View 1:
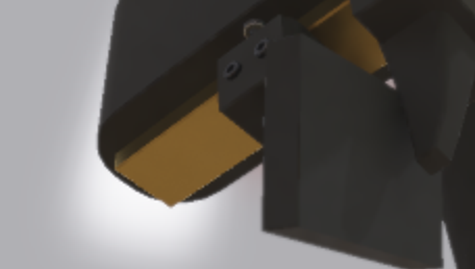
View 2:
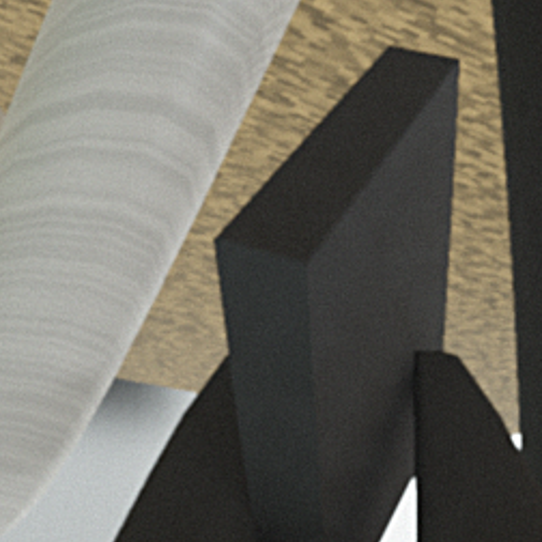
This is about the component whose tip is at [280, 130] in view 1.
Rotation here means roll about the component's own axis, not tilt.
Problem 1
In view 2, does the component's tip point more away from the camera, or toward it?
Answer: toward
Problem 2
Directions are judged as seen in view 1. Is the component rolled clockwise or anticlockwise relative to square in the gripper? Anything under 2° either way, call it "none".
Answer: clockwise
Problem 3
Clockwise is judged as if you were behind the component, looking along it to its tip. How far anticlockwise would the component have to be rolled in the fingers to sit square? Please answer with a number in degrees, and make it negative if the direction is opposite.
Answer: -22.7
